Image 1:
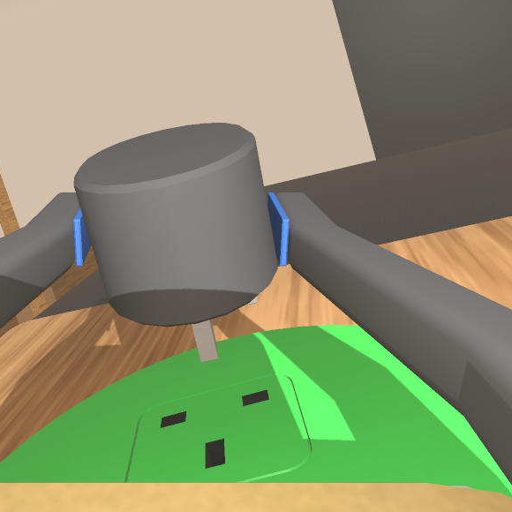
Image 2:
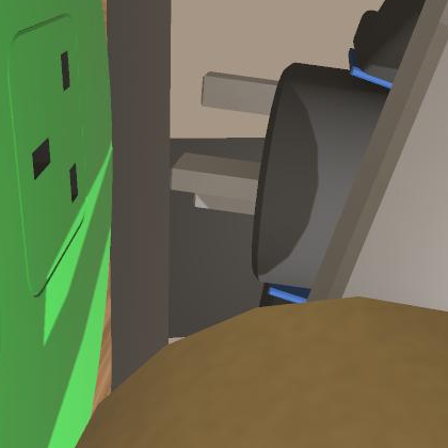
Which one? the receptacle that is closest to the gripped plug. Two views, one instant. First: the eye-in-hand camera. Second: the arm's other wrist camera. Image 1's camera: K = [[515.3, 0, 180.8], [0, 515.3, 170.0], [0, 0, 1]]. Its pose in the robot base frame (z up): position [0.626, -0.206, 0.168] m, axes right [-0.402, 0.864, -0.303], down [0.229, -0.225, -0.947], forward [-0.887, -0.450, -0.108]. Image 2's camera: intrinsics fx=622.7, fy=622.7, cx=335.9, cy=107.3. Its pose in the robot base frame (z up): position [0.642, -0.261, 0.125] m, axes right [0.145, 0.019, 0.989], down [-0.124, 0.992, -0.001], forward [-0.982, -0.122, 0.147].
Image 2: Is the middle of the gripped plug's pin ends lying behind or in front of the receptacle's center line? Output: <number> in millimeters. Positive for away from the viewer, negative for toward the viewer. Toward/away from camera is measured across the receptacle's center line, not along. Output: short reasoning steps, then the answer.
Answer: Image 2: tip at (187, 155), receptacle at (55, 143)
Image 1: tip at (206, 332), receptacle at (214, 432)
Let g be the gap along the axis, d the offset away from image 2's camera, and s the offset downward in image 2
s ≈ 2.4 mm
In image 2 it looks 23.0 mm out along the axis: 0.96 g + 0.27 d = 23.0
In image 1 it looks 5.8 mm across the axis (right is positive): 0.49 d + 0.87 s = 5.8
Solving: g = 21.8 mm, d = 7.6 mm
So: 7.6

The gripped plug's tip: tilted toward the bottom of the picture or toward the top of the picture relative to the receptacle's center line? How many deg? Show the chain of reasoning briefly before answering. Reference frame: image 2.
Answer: Tip at (187, 155)
30 mm back along its center line: (342, 177)
If it were straight, that would be at (342, 153)
The difference has a component of 22.8 px toward the bottom of the picture
At about 5.17 px/mm, that's 22.8 / 5.17 = 4.4 mm
Its rear end leans asin(4.4 / 30) = 8° that way, so its tip points toward the top of the picture
So: 8 deg up

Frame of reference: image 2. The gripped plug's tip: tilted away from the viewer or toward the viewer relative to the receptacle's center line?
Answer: Away

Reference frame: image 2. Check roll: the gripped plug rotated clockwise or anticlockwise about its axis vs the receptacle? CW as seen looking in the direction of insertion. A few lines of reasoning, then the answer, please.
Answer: Across its tip, its midline runs from (182, 222) to (192, 84)
Matched to the receptacle, that would run from (181, 223) to (192, 83)
So it's rolled about 2° anticlockwise
So: Anticlockwise
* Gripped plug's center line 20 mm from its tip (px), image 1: (189, 260)
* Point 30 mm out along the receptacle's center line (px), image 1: (176, 317)
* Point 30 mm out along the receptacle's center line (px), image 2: (230, 142)
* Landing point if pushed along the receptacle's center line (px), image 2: (67, 157)
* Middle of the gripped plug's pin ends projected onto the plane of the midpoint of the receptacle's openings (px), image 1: (232, 411)

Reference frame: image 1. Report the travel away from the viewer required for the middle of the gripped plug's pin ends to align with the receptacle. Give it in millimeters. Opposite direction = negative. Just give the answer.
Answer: -5.6

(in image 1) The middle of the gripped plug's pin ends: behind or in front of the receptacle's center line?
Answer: Behind

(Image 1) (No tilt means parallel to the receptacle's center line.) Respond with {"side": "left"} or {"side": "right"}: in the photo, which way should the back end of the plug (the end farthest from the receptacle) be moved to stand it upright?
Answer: {"side": "left"}
